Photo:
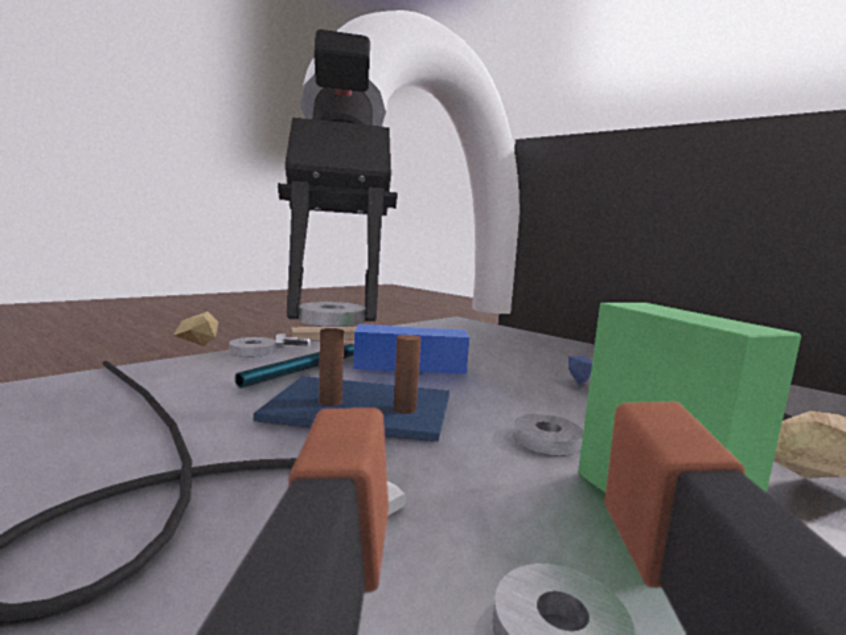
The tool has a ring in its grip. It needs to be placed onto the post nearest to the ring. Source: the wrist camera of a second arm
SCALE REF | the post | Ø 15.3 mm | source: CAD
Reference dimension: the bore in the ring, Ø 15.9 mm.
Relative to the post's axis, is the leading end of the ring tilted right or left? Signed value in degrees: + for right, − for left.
0
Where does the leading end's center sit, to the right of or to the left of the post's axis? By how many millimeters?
0 mm
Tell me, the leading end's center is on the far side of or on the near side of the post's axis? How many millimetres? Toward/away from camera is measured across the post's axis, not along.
Hard to tell from this view: probably between 9 mm to the near side and 8 mm to the far side. A closer look or another angle would help.
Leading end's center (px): x=332, y=320
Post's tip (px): x=332, y=330
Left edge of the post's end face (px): x=319, y=330
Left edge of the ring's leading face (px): x=298, y=319
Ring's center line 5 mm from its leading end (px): x=332, y=312
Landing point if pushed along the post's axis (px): x=332, y=330
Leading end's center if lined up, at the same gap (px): x=332, y=320
